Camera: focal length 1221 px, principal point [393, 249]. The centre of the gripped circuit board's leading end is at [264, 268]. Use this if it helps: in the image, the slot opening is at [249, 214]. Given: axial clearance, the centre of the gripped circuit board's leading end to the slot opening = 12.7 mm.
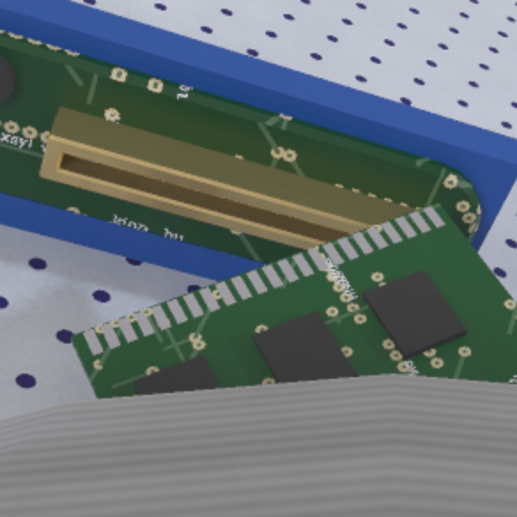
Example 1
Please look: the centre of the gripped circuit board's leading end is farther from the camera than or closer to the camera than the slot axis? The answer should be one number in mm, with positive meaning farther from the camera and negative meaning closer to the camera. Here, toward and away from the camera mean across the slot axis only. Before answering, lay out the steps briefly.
Leading end at [264, 268], slot at [249, 214]
Gap along the axis ≈ 12.7 mm
Pushed straight in, it lands at [269, 206]
Its miss has a component of 10.8 px closer to the camera
Scale that way ≈ 6.26 px/mm
Offset = 10.8 / 6.26 = 1.7 mm
Answer: -1.7

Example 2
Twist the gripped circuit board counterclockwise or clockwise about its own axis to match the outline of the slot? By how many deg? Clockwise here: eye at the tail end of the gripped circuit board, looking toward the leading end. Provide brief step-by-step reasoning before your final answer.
Across its leading end, its midline runs from [74, 337] to [433, 206]
Matched to the slot, that would run from [76, 284] to [419, 255]
So it's rolled about 21° counterclockwise
Answer: clockwise, 21°

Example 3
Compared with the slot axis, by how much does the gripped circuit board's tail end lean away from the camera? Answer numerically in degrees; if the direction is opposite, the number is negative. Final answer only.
6

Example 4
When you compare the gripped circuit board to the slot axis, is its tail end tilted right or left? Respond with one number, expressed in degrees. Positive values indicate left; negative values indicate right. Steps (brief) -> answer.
Leading end at [264, 268]
10 mm back along its center line: [300, 326]
If it were straight, that would be at [259, 324]
The difference has a component of 41.0 px right
At about 8.78 px/mm, that's 41.0 / 8.78 = 4.7 mm
Its tail end leans asin(4.7 / 10) = 28° that way, so its leading end points left
Answer: -28

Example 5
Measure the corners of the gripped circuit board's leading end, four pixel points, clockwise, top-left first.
[73, 333], [434, 202], [433, 211], [75, 342]

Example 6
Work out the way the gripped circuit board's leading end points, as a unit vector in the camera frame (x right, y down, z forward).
[-0.47, -0.66, 0.58]

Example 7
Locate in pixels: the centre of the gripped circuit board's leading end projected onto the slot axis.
[242, 277]
